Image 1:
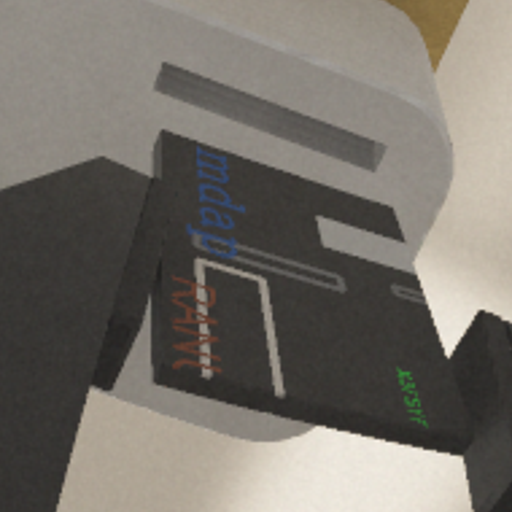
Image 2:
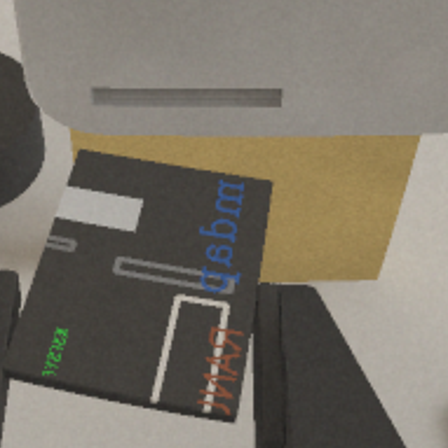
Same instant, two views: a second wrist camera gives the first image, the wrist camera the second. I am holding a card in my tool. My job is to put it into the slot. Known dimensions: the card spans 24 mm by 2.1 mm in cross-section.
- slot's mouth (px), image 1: (270, 118)
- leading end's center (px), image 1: (276, 177)
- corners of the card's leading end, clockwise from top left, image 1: (161, 127), (392, 206), (383, 223), (153, 146)
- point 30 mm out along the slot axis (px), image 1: (251, 269)
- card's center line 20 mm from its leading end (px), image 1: (301, 310)
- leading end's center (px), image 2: (175, 169)
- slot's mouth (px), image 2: (186, 98)
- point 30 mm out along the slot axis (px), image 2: (184, 288)
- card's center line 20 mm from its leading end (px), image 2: (142, 303)
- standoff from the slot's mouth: 1.27 cm
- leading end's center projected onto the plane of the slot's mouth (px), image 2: (176, 97)
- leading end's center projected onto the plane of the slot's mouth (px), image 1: (281, 123)
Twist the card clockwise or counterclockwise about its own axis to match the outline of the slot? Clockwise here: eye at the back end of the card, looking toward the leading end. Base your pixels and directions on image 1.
counterclockwise
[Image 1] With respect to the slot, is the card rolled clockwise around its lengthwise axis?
yes
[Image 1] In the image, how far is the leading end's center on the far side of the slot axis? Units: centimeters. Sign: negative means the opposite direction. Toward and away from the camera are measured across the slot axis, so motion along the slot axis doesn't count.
0.04
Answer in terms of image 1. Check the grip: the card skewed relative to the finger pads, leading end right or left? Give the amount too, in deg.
9 degrees left
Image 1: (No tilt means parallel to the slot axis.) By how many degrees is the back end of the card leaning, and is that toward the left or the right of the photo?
9°, toward the right.
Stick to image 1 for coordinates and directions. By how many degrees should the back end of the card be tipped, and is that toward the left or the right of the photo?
9°, toward the left.
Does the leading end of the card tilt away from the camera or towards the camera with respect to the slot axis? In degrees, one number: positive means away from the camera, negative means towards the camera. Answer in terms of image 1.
-4
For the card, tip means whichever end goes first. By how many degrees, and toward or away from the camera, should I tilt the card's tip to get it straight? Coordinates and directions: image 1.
4 degrees, away from the camera.
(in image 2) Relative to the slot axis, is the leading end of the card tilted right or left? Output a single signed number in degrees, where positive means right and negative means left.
9
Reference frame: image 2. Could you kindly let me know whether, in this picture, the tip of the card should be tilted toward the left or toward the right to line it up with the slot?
The tip should be tilted toward the left.
